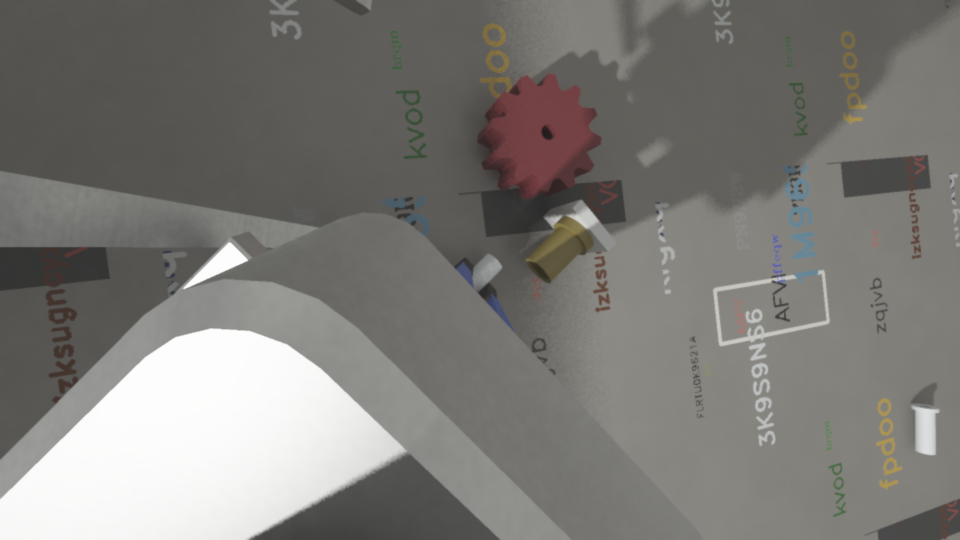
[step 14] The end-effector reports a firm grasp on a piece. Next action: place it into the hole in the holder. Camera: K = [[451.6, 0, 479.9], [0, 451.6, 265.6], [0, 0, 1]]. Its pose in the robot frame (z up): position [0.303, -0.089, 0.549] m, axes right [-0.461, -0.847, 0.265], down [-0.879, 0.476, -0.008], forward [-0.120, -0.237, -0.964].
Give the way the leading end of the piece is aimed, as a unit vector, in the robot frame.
[0.26, -0.97, -0.04]
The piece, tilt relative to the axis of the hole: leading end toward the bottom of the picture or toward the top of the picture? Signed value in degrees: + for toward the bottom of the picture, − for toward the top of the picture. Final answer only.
-1.0
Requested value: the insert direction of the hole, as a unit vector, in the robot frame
[0.25, -0.97, 0.00]
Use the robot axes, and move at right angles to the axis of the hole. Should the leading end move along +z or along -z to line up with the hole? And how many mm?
7.8 mm +z
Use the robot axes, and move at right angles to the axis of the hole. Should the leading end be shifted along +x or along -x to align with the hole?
-x
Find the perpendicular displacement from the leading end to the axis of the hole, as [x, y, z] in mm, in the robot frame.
[-13.6, -3.5, 7.8]
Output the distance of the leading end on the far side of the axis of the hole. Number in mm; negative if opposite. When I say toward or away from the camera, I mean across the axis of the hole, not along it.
+4.3
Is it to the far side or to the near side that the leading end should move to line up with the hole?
near side
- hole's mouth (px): (538, 270)
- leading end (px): (494, 261)
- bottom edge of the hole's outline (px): (546, 279)
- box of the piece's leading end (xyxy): [487, 253, 502, 268]
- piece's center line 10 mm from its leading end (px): (478, 277)
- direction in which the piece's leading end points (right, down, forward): [0.69, -0.68, 0.24]
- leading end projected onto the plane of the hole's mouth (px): (509, 246)
